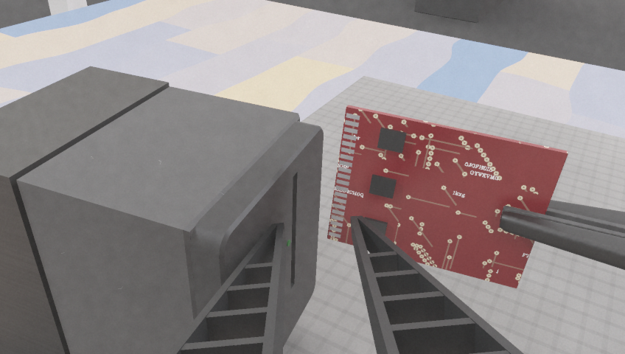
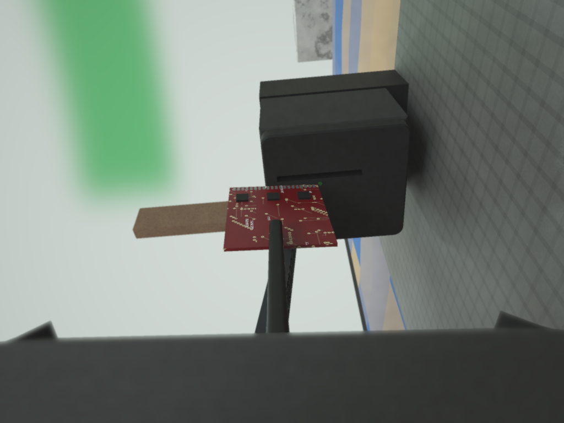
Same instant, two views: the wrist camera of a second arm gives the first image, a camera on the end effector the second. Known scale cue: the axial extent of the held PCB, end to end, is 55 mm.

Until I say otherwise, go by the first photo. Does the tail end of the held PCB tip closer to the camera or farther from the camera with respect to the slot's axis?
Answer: Farther
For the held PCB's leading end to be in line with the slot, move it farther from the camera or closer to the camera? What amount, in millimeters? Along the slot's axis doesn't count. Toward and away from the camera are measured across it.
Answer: Farther, 12.6 mm
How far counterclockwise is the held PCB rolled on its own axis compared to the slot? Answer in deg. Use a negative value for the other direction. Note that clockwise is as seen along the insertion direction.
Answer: -4.2
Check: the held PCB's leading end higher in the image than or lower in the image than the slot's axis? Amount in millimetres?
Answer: Higher, 19.8 mm
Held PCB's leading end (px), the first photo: [336, 175]
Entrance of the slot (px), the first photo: [293, 234]
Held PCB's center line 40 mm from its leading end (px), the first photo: [481, 210]
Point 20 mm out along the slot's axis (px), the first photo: [355, 251]
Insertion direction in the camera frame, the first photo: [-0.93, -0.23, 0.29]
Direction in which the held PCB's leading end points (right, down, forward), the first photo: [-0.95, -0.23, 0.20]
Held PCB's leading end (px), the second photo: [273, 187]
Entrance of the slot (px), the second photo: [319, 175]
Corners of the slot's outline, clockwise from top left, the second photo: [276, 176], [363, 169], [363, 174], [277, 182]
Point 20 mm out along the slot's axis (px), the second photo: [324, 195]
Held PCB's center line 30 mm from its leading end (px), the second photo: [277, 216]
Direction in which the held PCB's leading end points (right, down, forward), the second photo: [-0.07, -0.45, 0.89]
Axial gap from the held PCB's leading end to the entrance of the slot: 11.7 mm
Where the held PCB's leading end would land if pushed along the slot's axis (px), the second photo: [273, 176]
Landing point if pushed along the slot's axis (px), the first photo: [298, 166]
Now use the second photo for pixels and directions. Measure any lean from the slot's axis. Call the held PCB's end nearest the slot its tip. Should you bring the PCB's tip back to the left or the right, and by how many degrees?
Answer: The right, 3.0°
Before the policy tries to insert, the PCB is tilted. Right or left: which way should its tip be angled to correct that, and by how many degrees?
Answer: Right, 3.0 degrees
